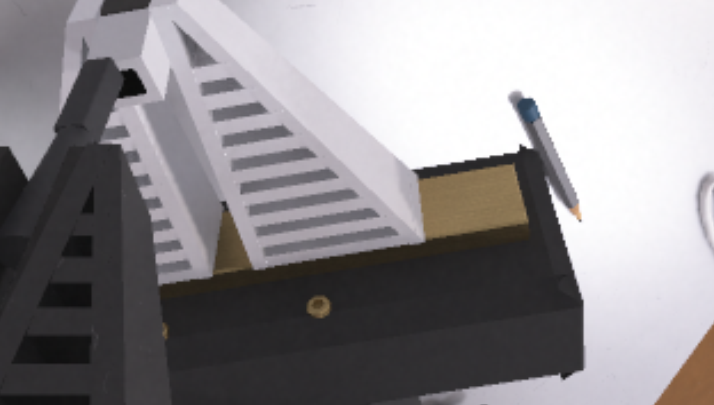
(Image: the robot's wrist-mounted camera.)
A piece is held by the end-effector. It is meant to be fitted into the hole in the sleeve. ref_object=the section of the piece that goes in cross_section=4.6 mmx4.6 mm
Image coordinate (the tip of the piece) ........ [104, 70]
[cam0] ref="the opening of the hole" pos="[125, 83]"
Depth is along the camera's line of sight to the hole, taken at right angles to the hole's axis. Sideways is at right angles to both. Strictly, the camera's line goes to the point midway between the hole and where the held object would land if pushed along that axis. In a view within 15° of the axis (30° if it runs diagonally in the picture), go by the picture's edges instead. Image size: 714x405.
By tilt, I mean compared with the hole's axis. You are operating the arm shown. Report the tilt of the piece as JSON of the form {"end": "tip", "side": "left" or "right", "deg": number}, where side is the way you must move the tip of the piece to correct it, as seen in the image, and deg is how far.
{"end": "tip", "side": "left", "deg": 5}
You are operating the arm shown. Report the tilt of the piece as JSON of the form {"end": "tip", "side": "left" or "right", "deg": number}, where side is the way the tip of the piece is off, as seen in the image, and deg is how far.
{"end": "tip", "side": "right", "deg": 5}
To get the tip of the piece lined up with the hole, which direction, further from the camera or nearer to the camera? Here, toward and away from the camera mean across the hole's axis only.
further
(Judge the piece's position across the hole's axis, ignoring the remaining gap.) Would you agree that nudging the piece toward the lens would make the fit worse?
Yes
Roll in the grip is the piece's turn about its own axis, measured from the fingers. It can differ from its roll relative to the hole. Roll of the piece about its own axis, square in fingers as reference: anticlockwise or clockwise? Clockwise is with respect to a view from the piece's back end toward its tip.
anticlockwise
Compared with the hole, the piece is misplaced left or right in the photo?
Left
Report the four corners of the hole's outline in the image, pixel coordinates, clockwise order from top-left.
[101, 73], [134, 68], [148, 93], [116, 99]
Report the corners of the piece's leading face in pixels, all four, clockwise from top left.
[82, 59], [111, 56], [125, 79], [97, 83]
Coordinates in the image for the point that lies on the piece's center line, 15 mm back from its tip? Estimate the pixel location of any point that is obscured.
[75, 139]
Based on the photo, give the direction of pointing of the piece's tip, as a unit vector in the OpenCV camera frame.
[0.00, -0.76, 0.65]
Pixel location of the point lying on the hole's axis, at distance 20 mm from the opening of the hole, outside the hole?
[103, 177]
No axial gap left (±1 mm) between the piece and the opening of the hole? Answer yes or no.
yes
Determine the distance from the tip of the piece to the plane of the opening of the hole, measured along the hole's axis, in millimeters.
1 mm
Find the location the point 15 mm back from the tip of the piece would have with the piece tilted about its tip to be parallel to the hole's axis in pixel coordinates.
[86, 138]
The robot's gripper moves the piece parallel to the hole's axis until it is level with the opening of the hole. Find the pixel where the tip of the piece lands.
[105, 67]
